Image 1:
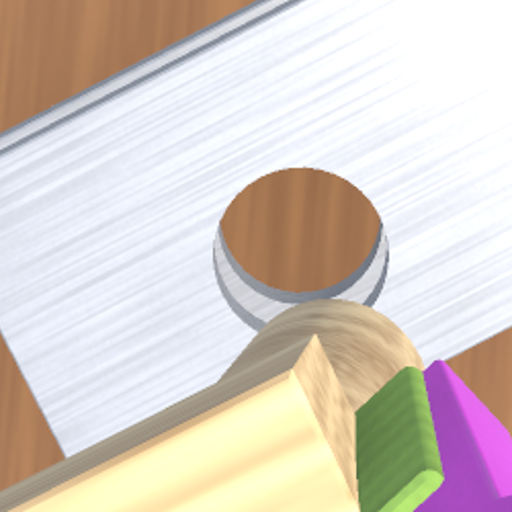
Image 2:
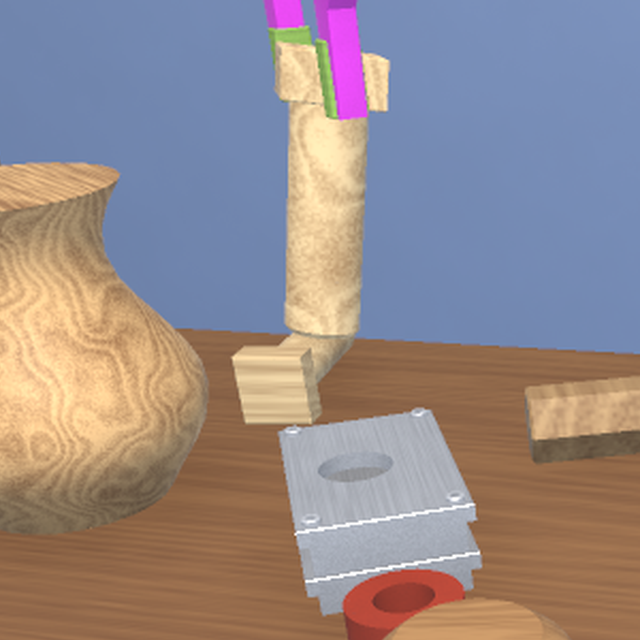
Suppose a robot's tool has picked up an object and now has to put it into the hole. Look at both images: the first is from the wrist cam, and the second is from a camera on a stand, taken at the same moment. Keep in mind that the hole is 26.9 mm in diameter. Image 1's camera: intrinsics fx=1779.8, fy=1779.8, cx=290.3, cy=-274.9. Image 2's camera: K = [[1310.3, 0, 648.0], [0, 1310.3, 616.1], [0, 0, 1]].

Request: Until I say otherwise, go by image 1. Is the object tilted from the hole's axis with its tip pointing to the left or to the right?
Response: right

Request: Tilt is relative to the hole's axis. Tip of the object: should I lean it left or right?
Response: Left.

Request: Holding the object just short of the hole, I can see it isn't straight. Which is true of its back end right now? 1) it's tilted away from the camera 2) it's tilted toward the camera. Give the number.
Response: 2

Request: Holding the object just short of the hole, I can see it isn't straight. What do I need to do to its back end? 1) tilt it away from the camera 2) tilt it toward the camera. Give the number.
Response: 1

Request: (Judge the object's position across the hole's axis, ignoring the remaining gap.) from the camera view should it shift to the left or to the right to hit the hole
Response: to the left

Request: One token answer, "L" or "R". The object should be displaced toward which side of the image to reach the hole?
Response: L

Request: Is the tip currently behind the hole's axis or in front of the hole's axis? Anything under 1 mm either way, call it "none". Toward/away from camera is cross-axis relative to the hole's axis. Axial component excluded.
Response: behind
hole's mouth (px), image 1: [300, 255]
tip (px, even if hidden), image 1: [334, 397]
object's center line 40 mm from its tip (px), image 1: [289, 486]
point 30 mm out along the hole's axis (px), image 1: [302, 320]
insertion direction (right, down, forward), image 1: [0.00, 0.00, 1.00]
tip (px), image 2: [322, 332]
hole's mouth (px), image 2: [355, 466]
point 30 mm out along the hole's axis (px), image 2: [342, 387]
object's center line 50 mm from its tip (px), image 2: [327, 178]
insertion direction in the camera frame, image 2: [0.04, 0.86, 0.50]
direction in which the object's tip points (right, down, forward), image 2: [-0.13, 0.91, 0.40]
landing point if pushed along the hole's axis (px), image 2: [345, 470]
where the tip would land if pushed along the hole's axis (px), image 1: [326, 271]

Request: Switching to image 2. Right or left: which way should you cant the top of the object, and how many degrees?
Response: Left, 11 degrees

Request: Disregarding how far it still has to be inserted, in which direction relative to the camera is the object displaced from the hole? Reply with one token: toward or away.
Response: toward

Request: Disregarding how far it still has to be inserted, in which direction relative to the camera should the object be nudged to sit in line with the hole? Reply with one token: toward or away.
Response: away
